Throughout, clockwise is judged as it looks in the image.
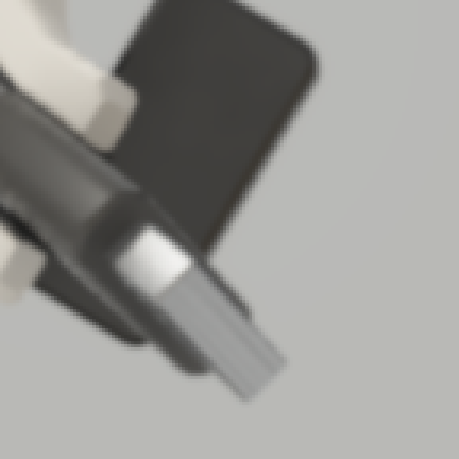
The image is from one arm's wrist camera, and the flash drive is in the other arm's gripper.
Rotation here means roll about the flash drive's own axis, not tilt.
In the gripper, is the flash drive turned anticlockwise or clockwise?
clockwise

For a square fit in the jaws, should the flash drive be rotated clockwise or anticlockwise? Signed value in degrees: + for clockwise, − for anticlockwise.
-17
